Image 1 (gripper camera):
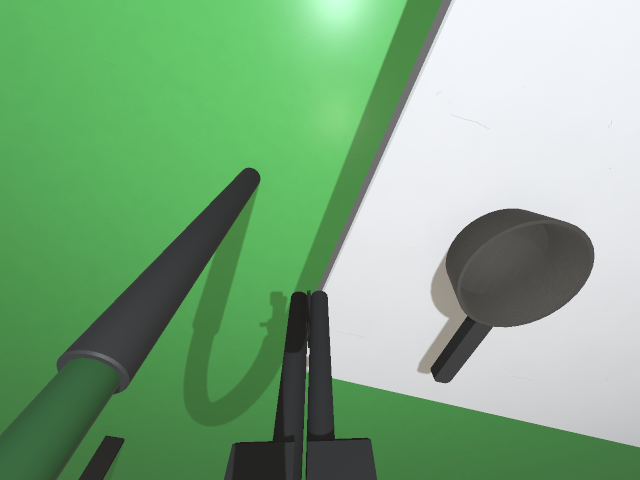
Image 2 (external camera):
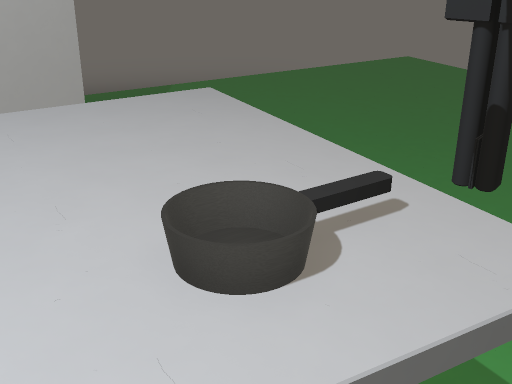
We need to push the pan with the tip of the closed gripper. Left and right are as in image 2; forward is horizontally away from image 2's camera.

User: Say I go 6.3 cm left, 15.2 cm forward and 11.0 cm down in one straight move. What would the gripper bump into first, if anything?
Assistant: The pan
